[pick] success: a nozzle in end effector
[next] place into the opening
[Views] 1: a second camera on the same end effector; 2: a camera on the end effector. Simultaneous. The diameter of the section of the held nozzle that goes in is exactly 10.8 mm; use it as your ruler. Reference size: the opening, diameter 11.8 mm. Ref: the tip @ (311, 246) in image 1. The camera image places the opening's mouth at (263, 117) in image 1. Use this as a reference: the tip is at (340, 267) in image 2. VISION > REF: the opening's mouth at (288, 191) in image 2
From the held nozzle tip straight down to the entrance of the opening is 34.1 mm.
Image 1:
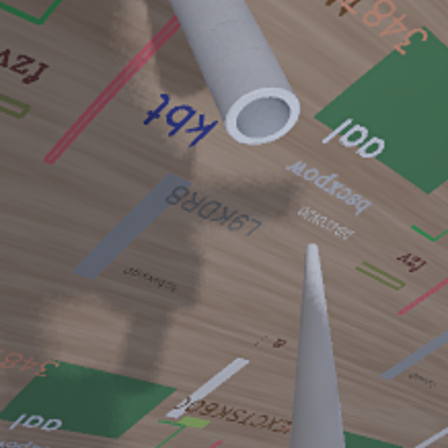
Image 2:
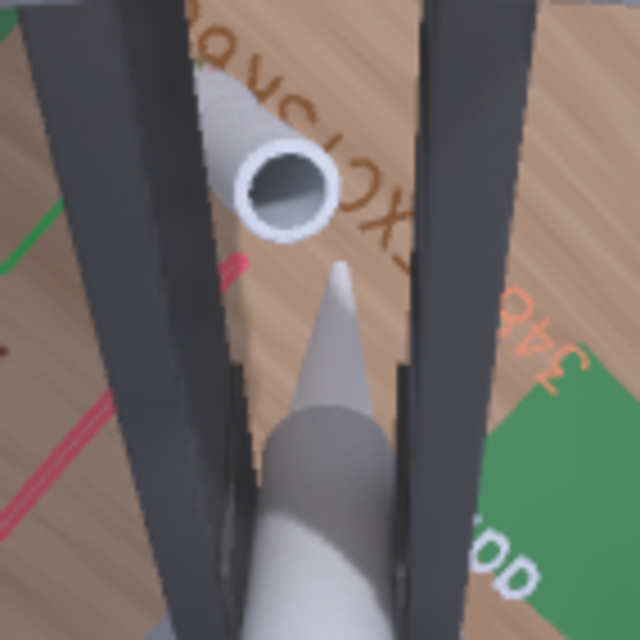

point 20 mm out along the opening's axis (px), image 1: (293, 182)
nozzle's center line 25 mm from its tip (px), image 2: (333, 363)
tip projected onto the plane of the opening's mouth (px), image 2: (283, 213)
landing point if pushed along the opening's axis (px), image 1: (259, 129)
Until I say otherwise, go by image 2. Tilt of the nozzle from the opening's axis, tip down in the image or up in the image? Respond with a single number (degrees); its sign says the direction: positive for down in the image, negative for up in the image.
-12
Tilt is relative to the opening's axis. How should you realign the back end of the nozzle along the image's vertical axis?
Tilt it up
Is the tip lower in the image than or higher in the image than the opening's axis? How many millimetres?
3 mm lower
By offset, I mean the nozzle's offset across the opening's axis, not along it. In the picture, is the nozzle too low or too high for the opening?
It's too low in the picture.
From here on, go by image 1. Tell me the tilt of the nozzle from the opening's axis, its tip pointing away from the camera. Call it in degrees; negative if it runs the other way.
-7
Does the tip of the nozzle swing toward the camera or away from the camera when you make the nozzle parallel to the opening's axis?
away
